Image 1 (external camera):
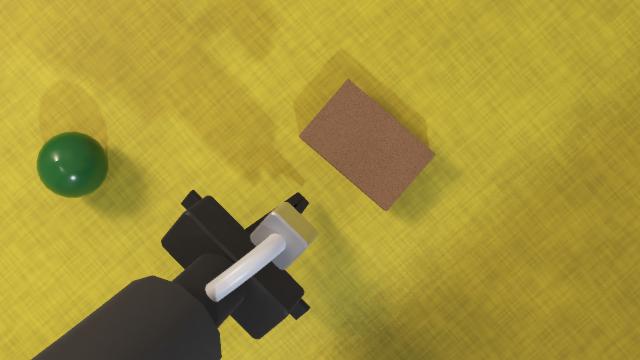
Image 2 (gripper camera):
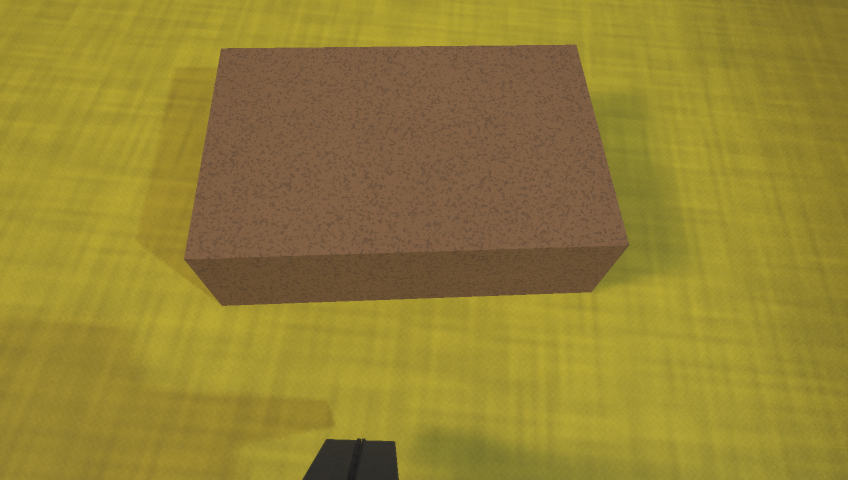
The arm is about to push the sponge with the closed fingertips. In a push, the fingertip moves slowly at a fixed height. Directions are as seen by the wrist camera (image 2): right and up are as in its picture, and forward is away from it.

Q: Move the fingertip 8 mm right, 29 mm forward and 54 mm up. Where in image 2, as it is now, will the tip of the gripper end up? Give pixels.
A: (401, 212)

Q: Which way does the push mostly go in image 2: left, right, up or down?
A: up

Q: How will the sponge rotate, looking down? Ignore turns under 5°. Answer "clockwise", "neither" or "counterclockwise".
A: neither

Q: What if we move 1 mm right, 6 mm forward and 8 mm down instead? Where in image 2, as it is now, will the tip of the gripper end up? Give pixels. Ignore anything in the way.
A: (368, 469)
